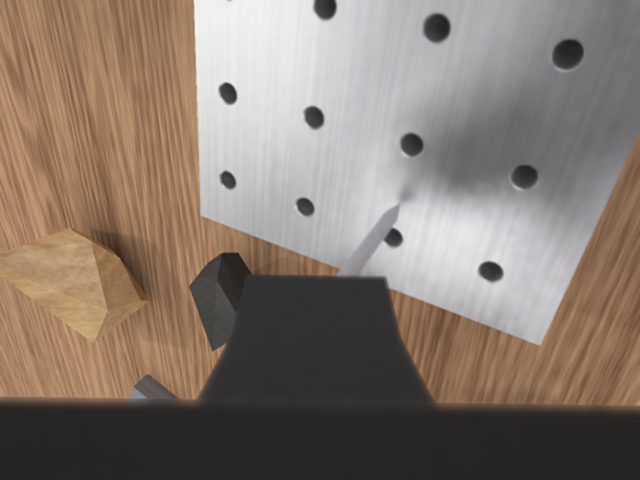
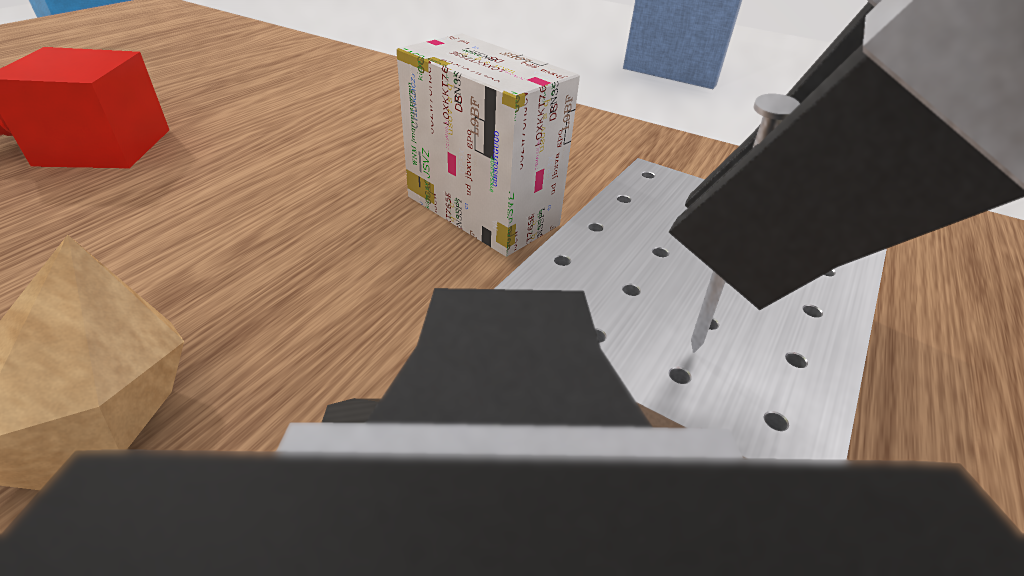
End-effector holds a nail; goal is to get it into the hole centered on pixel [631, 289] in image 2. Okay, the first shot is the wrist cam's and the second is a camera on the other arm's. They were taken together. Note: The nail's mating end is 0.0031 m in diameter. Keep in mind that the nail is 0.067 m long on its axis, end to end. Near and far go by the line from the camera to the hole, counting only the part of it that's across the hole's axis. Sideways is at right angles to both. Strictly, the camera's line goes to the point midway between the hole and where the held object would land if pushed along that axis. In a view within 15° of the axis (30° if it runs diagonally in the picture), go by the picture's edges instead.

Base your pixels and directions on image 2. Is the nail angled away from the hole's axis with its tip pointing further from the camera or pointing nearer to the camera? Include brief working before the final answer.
If it were straight, the nail would be seen about 47° from end-on
It's seen about 40° from end-on
Its rear end leans 47 - 40 = 7° nearer to the camera, so its tip points further from the camera
Answer: Further
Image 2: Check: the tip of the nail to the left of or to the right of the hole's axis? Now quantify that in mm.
Right, 20.2 mm
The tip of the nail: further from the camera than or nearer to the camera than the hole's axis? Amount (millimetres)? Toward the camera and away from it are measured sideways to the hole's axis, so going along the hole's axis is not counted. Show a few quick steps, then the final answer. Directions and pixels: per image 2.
Image 2: tip at (693,352), hole at (631,289)
Image 1: tip at (399,204), hole at (313,118)
Let g be the gap along the axis, d the offset away from image 2's camera, and s the offset to the right in image 2
s ≈ 20.2 mm
In image 2 it looks -11.5 mm out along the axis: 0.78 g + 0.62 d - 0.05 s = -11.5
In image 1 it looks 25.3 mm across the axis (down is positive): -0.86 d + 0.51 s = 25.3
Solving: g = 0.4 mm, d = -17.4 mm
Answer: Nearer, 17.4 mm
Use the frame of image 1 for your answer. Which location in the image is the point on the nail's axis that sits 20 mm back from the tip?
(359,258)
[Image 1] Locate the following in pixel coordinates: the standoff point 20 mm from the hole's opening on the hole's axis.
(264,147)
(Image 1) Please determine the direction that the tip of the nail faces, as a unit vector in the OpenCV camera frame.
[0.48, -0.56, 0.68]
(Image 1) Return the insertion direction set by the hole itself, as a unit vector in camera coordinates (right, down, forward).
[0.45, -0.46, 0.77]
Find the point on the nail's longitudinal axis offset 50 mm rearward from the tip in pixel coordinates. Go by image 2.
(749,188)
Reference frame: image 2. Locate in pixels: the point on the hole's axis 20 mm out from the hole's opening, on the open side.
(646,231)
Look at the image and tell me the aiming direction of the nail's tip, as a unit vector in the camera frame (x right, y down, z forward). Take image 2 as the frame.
[0.04, 0.69, 0.72]
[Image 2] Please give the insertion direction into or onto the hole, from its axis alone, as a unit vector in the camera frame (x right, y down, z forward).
[-0.05, 0.76, 0.65]
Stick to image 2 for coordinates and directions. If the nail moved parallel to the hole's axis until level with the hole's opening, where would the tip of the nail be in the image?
(693,353)
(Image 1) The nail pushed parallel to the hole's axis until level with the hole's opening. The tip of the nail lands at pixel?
(400,204)
